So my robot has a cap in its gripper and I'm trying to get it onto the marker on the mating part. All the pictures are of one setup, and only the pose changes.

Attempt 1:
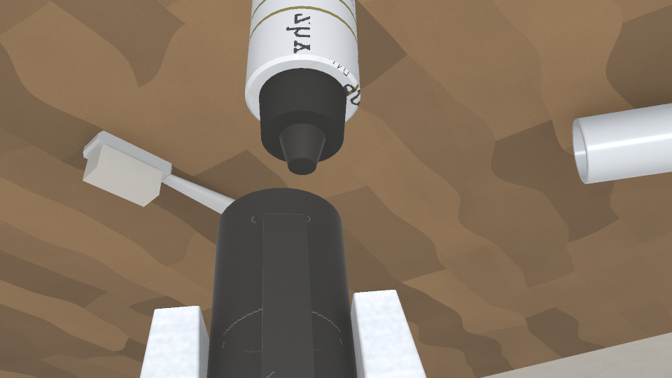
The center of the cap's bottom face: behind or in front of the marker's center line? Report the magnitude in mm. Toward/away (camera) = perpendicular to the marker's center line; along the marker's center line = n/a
4.6 mm behind
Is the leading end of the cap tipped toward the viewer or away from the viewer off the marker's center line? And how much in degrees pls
8 degrees away
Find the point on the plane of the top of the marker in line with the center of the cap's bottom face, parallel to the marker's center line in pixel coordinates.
(282, 183)
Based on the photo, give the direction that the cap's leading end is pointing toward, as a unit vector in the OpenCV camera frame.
[-0.07, -0.73, 0.68]

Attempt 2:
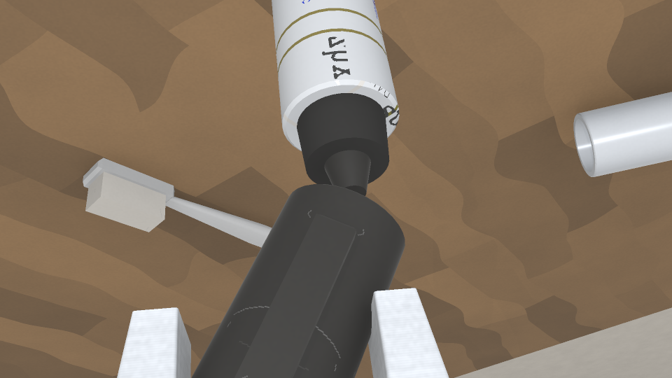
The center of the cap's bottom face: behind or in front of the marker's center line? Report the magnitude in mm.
1.4 mm behind
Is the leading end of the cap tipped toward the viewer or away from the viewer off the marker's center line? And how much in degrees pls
4 degrees away
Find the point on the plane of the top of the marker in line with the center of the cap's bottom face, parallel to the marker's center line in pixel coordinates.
(342, 200)
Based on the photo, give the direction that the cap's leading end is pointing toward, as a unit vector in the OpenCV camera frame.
[0.37, -0.75, 0.56]

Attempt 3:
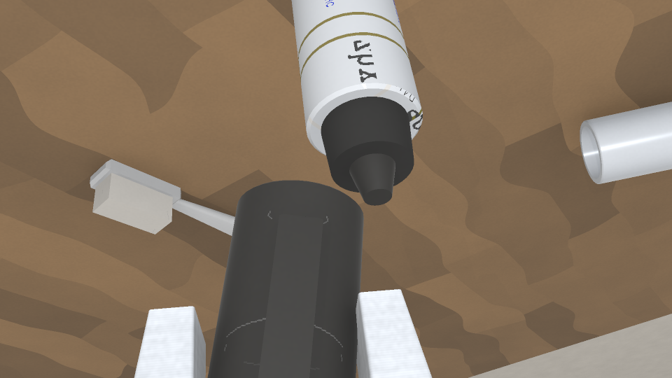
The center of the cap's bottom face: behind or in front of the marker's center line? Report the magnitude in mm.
1.3 mm in front
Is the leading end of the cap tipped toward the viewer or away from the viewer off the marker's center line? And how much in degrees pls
3 degrees toward
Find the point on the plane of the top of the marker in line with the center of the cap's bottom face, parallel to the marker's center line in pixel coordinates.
(299, 203)
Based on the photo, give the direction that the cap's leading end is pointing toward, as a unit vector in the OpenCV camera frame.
[0.07, -0.84, 0.53]

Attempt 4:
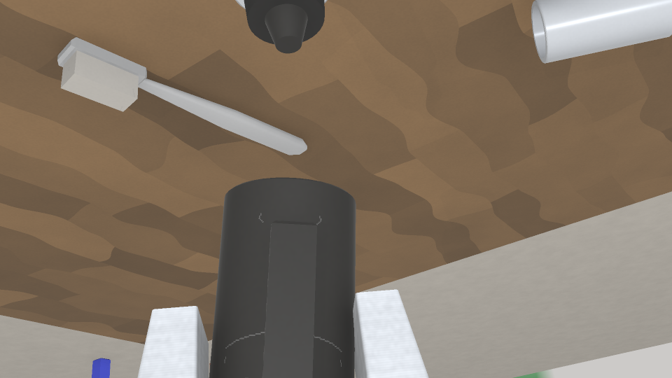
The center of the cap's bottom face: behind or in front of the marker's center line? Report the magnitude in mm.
0.8 mm in front
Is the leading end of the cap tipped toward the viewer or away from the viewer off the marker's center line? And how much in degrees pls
7 degrees toward
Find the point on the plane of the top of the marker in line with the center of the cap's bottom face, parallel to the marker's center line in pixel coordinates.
(277, 42)
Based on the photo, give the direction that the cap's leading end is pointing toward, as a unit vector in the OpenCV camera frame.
[0.02, -0.93, 0.36]

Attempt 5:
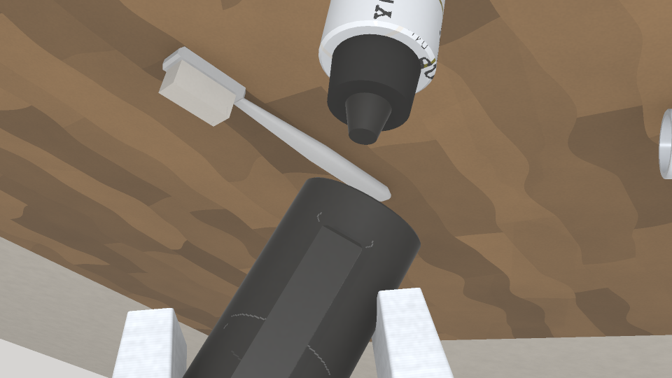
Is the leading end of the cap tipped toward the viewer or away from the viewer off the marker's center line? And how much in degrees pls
9 degrees toward
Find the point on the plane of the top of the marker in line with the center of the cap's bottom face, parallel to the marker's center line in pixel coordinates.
(375, 138)
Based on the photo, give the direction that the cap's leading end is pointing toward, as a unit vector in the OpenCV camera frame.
[0.50, -0.82, 0.29]

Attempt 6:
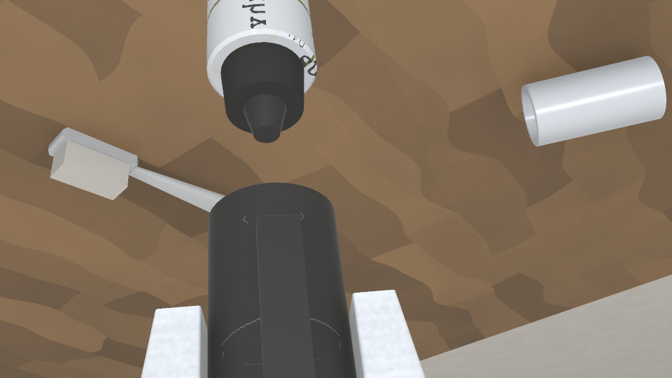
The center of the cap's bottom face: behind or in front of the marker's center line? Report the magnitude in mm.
0.0 mm
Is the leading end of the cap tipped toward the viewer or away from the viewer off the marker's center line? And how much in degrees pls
0 degrees
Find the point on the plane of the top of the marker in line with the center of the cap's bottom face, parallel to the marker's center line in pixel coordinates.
(266, 134)
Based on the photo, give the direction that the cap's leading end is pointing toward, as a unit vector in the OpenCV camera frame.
[-0.11, -0.81, 0.58]

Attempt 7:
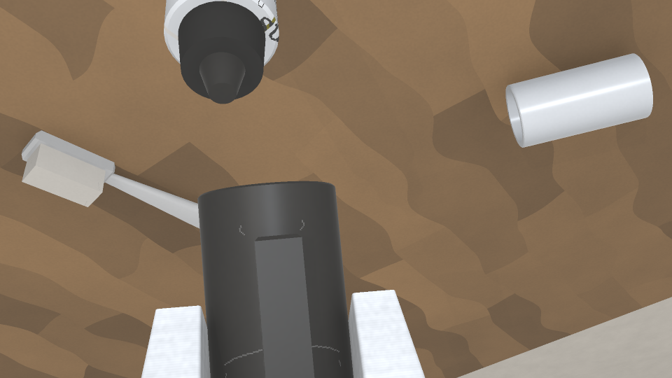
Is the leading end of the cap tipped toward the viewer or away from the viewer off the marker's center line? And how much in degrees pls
33 degrees toward
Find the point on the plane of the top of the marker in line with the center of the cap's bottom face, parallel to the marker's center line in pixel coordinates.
(261, 92)
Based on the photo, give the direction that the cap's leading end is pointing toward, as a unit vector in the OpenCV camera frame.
[-0.10, -0.99, 0.11]

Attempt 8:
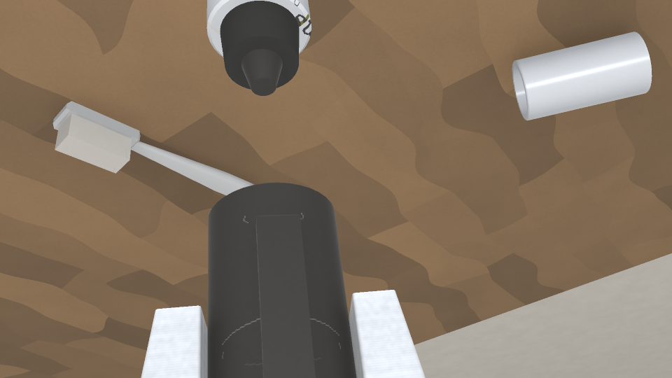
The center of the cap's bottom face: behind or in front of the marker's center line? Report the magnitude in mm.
0.0 mm
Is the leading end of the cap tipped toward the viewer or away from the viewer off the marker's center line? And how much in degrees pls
0 degrees
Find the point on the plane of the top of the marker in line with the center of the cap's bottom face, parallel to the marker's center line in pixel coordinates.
(263, 87)
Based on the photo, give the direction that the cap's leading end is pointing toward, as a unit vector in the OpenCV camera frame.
[-0.11, -0.81, 0.58]
